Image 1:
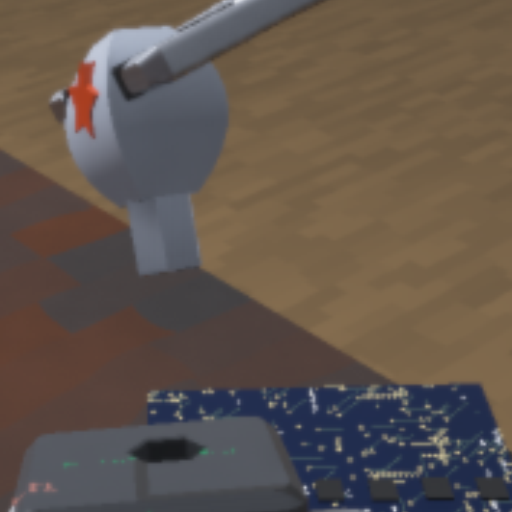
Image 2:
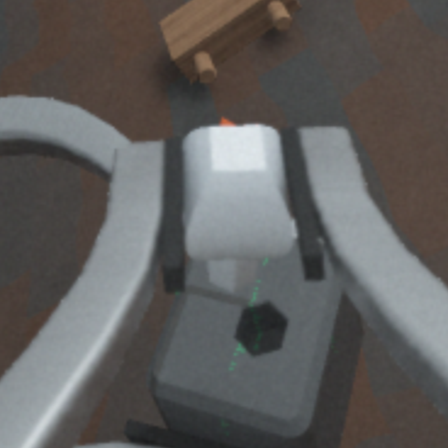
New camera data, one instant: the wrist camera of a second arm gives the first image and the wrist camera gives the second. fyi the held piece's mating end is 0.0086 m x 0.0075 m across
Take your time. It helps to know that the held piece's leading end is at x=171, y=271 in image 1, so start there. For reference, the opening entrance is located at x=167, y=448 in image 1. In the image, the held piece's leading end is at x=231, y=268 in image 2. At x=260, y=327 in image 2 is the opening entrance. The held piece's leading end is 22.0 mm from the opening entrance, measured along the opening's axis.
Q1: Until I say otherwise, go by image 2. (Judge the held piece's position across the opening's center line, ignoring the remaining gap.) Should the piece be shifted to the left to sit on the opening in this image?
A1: No
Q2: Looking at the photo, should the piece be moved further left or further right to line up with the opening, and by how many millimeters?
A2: Further right, 1 mm
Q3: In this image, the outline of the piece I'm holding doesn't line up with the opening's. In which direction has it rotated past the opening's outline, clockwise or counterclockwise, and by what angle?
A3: Counterclockwise, 23°.
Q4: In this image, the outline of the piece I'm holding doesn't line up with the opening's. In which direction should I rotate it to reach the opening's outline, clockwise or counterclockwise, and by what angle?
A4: Clockwise, 23°.
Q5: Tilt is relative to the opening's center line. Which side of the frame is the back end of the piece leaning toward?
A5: Right
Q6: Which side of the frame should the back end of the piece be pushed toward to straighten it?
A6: Left
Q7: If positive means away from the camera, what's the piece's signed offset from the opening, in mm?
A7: -2 mm
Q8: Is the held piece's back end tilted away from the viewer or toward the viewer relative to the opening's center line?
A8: toward
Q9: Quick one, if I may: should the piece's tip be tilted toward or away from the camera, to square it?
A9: Toward
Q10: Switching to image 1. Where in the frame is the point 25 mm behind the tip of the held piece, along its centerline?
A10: x=136, y=72
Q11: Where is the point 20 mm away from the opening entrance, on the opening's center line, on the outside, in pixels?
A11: x=153, y=289
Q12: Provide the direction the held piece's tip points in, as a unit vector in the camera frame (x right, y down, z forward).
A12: [0.16, 0.98, -0.13]
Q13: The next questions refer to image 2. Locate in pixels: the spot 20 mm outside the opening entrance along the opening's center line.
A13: x=238, y=261
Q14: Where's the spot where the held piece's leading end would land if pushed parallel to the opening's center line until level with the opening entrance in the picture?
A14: x=256, y=341
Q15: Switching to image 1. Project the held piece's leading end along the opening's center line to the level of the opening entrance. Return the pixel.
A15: x=187, y=447
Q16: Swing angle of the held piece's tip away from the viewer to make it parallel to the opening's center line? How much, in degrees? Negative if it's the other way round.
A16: 12
